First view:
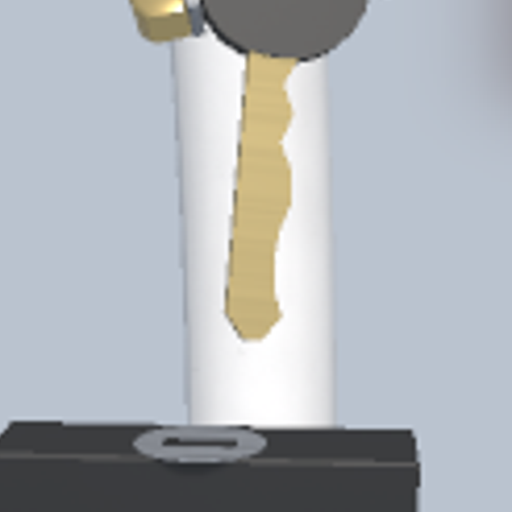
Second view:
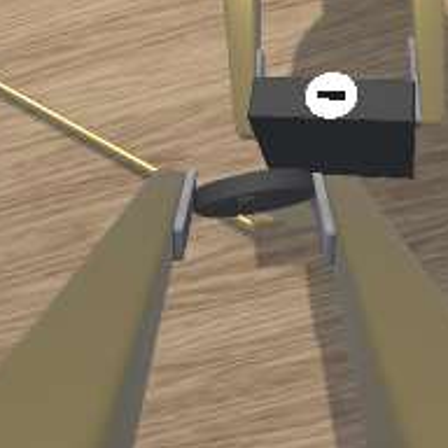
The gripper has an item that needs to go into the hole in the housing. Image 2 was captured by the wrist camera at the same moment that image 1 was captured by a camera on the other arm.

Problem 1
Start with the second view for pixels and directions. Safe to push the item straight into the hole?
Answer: Not yet. Swing the item's rear end 8° right and 12° away from the camera, pivoting on its tip. Twist it 14° clockwise, as seen from its rear end. Move the item 1.31 cm right and 3.19 cm away from the camera. Then push it straight in.
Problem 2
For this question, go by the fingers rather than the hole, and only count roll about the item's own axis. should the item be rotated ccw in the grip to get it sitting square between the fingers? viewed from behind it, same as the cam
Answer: no
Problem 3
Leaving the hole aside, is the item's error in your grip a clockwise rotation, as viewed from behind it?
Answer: No
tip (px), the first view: (250, 340)
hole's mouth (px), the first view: (200, 443)
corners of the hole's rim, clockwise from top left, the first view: (165, 438), (238, 440), (236, 447), (161, 446)
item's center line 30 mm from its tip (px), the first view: (272, 88)
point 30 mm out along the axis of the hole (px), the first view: (198, 126)
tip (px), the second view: (306, 221)
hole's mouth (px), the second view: (331, 95)
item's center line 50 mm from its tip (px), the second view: (244, 189)
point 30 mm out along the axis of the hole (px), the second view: (318, 27)
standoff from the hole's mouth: 0.29 cm
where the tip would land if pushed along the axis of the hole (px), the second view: (308, 225)
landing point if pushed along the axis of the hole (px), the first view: (250, 364)
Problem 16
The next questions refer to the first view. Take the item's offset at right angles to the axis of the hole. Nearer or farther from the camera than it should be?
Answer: farther
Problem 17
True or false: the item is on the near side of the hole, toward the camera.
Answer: False
